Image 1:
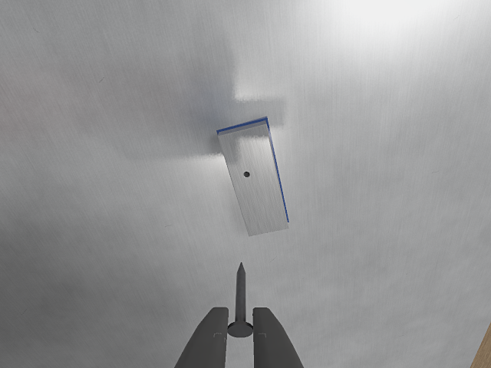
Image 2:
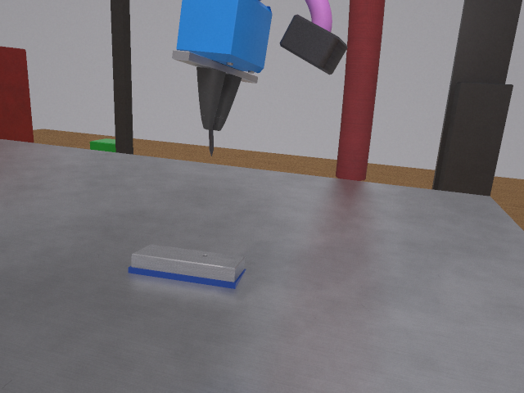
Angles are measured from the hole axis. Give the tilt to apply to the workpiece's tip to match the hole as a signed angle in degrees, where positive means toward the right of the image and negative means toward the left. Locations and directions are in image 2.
-5°

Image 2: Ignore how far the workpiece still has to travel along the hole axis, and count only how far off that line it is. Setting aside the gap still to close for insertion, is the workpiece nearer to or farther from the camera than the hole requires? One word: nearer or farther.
farther

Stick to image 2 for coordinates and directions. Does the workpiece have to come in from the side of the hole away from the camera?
Yes
